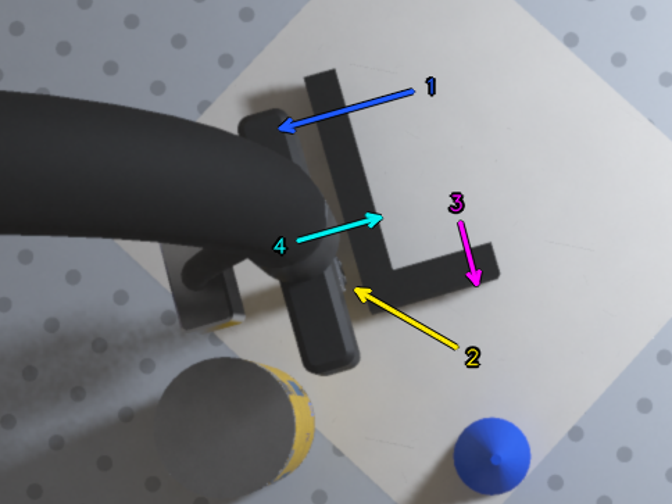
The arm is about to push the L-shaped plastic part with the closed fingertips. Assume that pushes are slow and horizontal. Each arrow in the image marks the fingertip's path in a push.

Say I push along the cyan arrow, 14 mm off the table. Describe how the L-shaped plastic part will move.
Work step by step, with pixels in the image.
The push goes from (298, 240) to (379, 217).
In the image, it goes mostly right.
The center of mass is at (381, 217).
The push's line passes through the center of mass.
Pushing right, through the center of mass, slides it with almost no turn.
Answer: It slides along with almost no turn.
